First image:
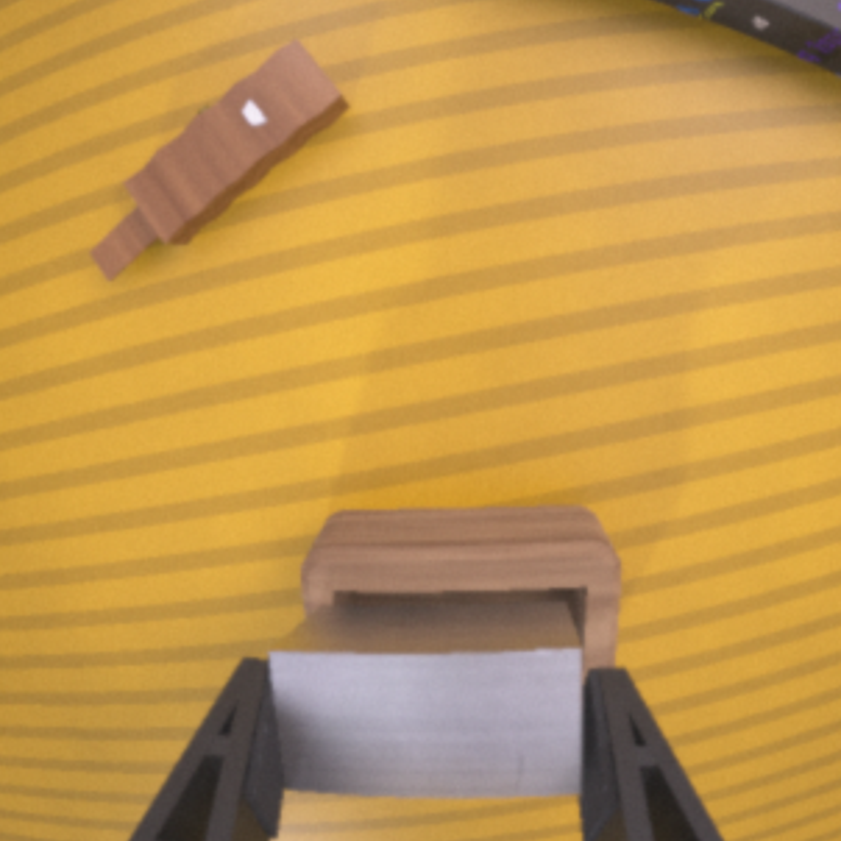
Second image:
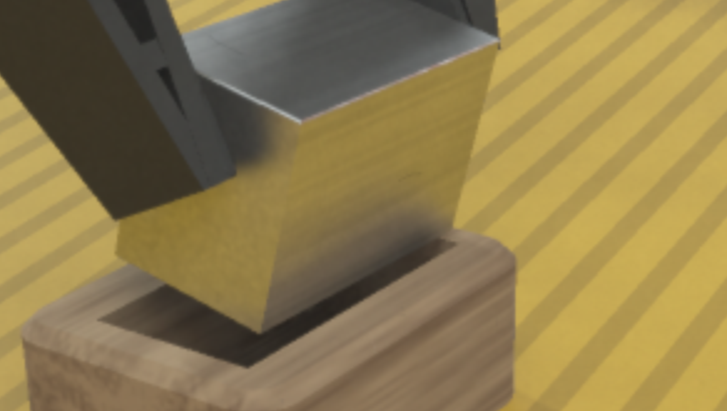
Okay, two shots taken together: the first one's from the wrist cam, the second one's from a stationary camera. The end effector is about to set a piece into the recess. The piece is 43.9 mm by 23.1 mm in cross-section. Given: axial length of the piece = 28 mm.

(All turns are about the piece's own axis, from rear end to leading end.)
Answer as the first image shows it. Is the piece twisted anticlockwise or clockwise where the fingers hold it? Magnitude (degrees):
4° anticlockwise
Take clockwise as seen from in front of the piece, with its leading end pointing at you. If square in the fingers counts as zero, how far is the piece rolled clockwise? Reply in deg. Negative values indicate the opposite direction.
4
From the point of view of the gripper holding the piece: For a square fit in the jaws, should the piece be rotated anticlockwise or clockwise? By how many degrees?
4° clockwise
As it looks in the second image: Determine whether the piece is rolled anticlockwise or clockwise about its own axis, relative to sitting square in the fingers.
anticlockwise
